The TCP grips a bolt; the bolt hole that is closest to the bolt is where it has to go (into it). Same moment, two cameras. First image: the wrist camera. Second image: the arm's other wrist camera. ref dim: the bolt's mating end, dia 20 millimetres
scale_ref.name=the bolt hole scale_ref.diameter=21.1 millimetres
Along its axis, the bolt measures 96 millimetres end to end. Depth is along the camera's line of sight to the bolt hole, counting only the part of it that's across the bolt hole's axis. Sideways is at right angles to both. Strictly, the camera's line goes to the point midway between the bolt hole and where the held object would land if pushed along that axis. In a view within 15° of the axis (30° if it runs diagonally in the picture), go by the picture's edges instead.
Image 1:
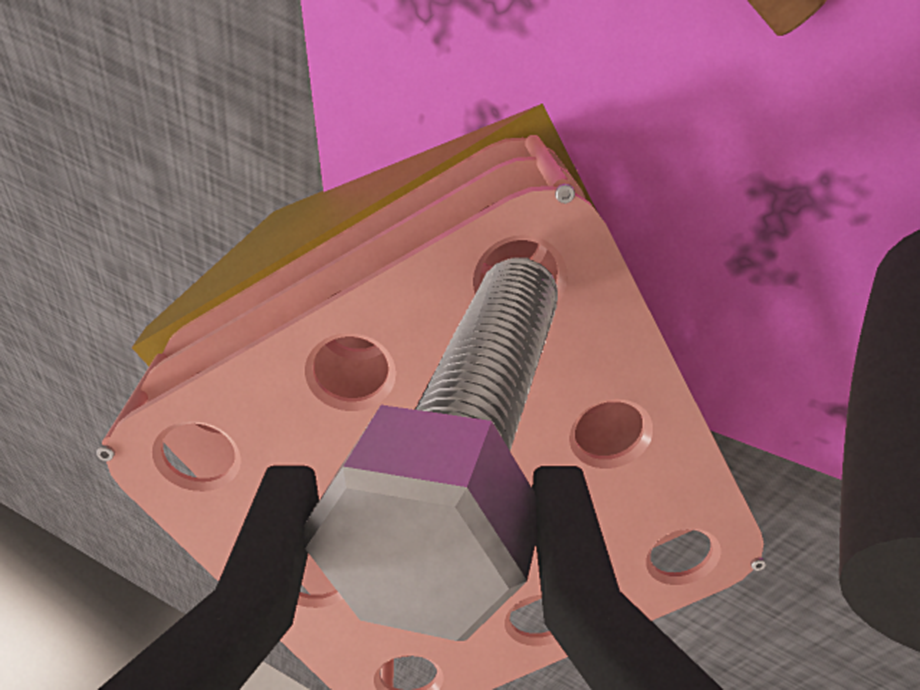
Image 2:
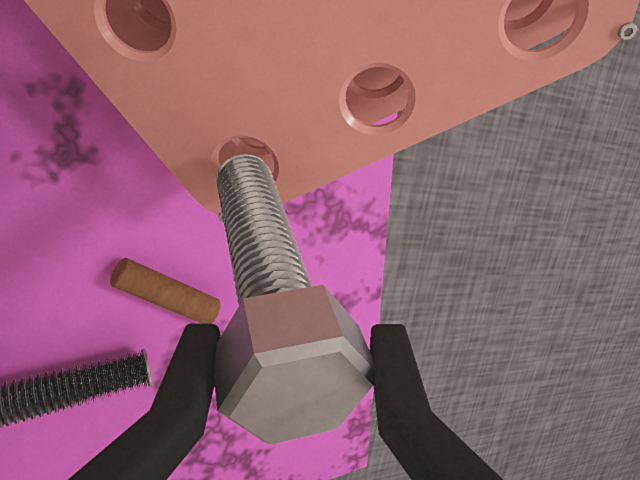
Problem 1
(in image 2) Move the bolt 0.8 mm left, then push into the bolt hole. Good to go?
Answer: No. Tilt the bolt's tail end 16° left and 8° to the far side, pivoting on its tip. Then make that move, and guide it straight in.
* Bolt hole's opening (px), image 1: (520, 280)
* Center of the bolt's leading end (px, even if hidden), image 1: (520, 291)
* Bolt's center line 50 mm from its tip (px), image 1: (475, 398)
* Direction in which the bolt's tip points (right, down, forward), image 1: [0.25, -0.48, 0.84]
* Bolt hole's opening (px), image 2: (244, 166)
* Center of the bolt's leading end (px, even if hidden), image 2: (243, 177)
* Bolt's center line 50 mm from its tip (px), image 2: (267, 266)
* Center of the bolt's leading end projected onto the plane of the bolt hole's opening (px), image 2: (247, 166)
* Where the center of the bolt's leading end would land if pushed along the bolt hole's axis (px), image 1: (517, 280)
